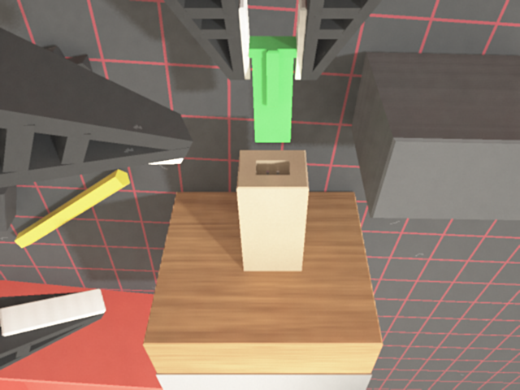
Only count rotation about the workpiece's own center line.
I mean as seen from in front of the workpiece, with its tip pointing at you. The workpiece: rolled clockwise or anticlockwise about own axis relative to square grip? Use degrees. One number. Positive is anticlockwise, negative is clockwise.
0
